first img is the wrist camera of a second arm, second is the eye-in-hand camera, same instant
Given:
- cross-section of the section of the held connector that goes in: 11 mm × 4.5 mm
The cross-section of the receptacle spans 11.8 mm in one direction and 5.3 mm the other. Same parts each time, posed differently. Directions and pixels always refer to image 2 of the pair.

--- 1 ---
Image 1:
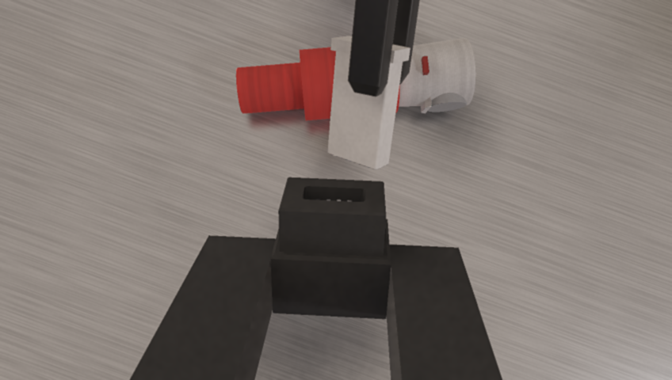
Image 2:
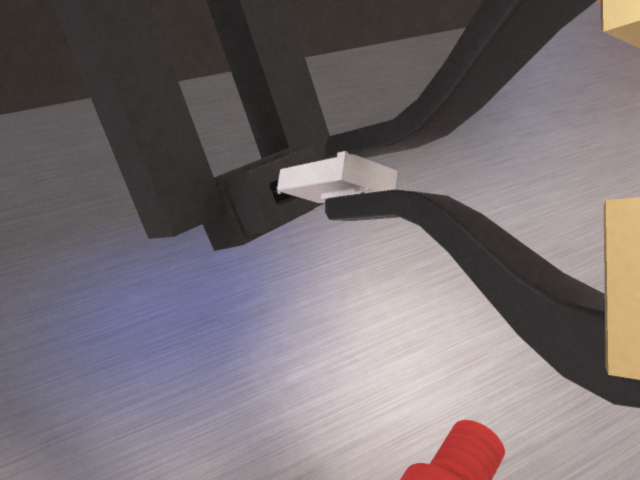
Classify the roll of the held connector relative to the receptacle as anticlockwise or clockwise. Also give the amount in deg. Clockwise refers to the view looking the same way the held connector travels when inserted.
Clockwise, 34.1°
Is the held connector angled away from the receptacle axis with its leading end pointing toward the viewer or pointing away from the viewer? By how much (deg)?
Away, 2.9°

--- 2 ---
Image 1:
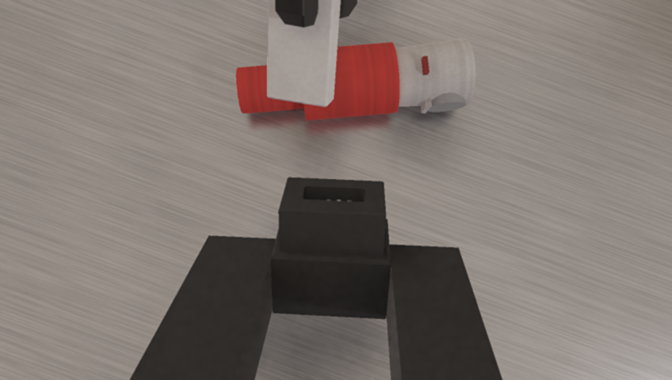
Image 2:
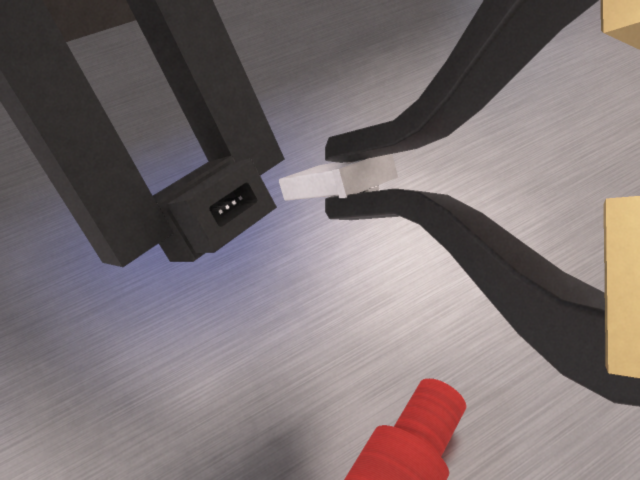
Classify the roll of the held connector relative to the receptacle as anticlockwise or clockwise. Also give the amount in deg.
Clockwise, 13.0°
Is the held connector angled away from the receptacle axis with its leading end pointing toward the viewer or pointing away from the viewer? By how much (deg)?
Away, 2.3°
